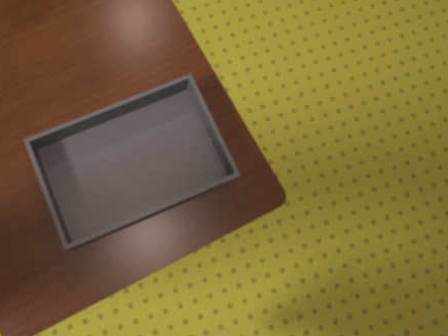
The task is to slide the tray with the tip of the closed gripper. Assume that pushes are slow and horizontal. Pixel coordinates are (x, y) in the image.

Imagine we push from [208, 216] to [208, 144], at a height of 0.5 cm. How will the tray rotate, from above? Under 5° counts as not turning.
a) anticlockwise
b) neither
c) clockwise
a
